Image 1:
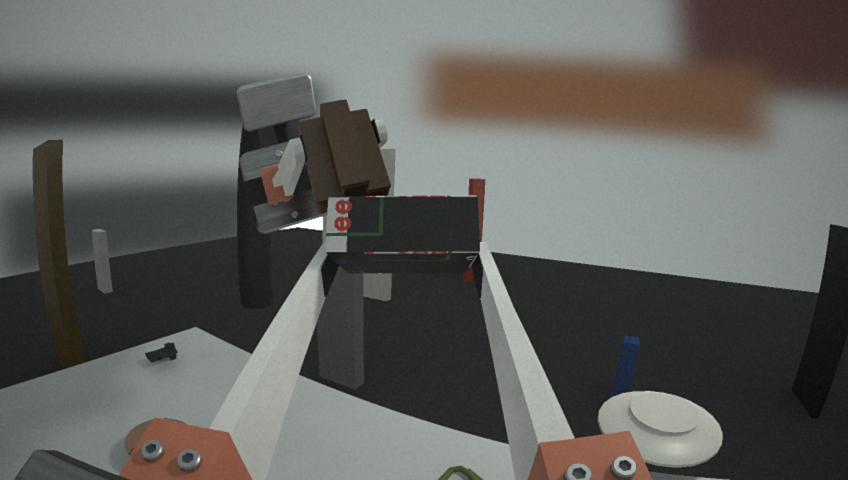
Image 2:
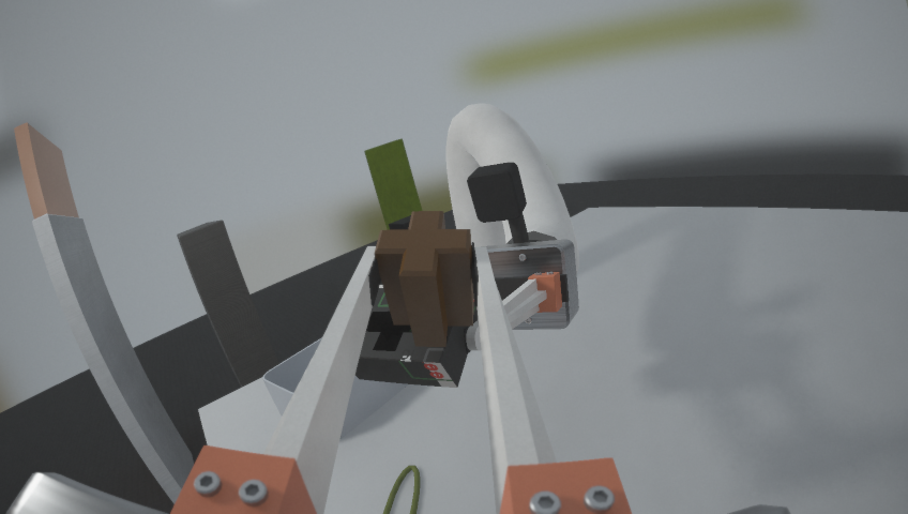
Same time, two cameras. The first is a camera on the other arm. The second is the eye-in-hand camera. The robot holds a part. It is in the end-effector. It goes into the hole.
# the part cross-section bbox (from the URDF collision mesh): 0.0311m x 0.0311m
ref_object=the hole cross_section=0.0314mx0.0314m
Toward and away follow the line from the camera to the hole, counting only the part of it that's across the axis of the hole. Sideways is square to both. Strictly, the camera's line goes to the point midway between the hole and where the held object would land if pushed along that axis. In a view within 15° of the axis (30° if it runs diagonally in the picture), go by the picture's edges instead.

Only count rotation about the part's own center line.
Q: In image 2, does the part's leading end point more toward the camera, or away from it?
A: Away

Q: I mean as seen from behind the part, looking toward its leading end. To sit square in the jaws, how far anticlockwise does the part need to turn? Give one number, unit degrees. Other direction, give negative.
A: 4

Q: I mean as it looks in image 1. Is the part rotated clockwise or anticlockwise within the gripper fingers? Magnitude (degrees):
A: Anticlockwise, 4°

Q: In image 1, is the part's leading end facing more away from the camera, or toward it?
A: Toward
